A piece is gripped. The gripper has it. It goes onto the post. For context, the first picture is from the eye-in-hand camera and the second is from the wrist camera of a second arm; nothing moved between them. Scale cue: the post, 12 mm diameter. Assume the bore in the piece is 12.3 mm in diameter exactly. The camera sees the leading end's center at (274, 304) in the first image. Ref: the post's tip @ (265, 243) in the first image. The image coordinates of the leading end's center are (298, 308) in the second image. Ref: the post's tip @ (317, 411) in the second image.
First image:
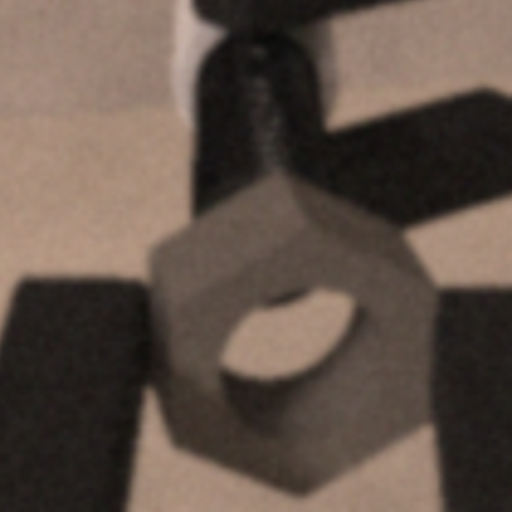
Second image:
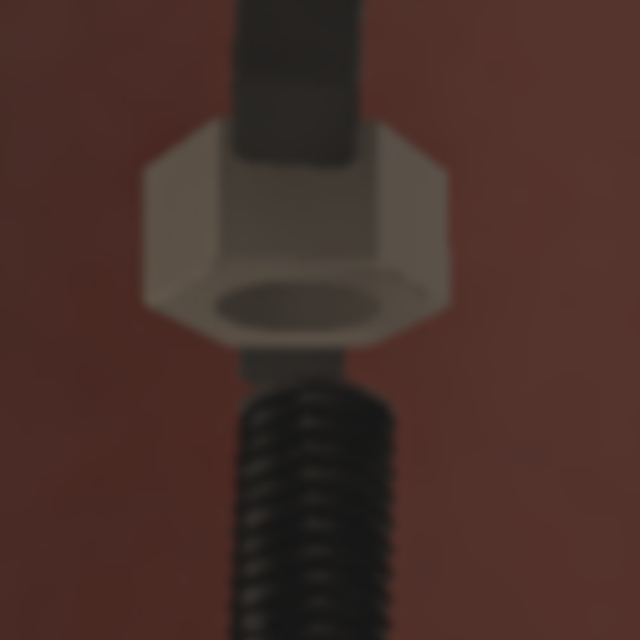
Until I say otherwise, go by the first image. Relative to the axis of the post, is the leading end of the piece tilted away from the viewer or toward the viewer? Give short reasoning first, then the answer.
Leading end at (274, 304)
10 mm back along its center line: (304, 366)
If it were straight, that would be at (277, 362)
The difference has a component of 7.3 px away from the viewer
At about 12.65 px/mm, that's 7.3 / 12.65 = 0.6 mm
Its tail end leans asin(0.6 / 10) = 3° that way, so its leading end points toward the viewer
Answer: toward

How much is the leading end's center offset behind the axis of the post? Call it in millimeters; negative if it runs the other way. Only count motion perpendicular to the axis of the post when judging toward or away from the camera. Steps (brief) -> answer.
The first image: leading end at (274, 304), post at (265, 243)
The second image: leading end at (298, 308), post at (317, 411)
Let g be the gap along the axis, d the offset away from the first image's camera, and s the offset to the right in the first image
s ≈ 0.4 mm
In the first image it looks 4.6 mm out along the axis: 0.38 g + 0.92 d = 4.6
In the second image it looks 7.3 mm out along the axis: 0.9 g + 0.03 d + 0.44 s = 7.3
Solving: g = 7.9 mm, d = 1.8 mm
Answer: 1.8

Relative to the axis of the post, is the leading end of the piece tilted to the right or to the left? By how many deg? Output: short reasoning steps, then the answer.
Leading end at (274, 304)
10 mm back along its center line: (304, 366)
If it were straight, that would be at (277, 362)
The difference has a component of 26.3 px to the right
At about 14.06 px/mm, that's 26.3 / 14.06 = 1.9 mm
Its tail end leans asin(1.9 / 10) = 11° that way, so its leading end points to the left
Answer: left, 11°
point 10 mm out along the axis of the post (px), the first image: (268, 295)
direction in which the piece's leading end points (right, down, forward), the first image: [-0.25, -0.48, 0.84]
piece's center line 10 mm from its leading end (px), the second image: (297, 173)
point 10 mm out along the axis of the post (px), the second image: (322, 286)
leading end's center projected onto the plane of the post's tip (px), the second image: (294, 406)
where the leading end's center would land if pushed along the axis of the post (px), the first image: (271, 263)

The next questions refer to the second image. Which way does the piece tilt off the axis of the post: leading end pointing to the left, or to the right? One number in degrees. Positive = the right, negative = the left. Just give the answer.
3

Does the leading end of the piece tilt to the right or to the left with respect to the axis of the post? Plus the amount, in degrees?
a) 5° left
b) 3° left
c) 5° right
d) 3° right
d
